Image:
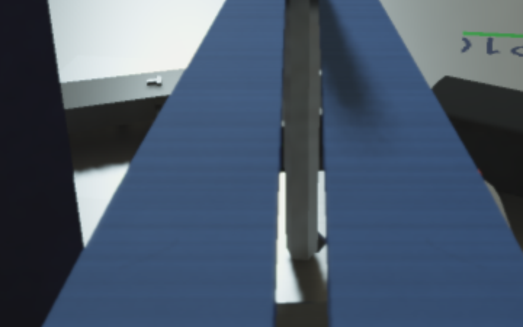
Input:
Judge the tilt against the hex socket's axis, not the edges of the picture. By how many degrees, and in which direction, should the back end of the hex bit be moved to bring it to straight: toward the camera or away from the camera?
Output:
9°, away from the camera
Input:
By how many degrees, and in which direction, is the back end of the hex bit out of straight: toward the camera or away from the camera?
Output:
9°, toward the camera
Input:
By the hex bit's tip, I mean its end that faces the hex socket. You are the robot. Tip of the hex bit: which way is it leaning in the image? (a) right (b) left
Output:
b
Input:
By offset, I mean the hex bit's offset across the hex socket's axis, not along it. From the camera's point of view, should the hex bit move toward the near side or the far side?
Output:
Toward the far side.
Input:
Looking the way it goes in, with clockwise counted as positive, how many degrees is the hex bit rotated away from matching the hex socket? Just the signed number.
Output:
+6
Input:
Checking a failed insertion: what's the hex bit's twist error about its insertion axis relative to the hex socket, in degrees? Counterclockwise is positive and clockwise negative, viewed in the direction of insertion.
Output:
-6°
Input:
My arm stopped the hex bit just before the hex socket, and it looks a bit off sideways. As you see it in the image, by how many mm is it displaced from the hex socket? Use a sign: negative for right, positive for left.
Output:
+1.6 mm
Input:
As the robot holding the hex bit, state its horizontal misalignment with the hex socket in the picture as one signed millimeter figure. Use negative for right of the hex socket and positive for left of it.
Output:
+1.6 mm
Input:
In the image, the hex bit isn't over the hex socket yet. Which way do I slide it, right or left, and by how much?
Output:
Right, 1.6 mm
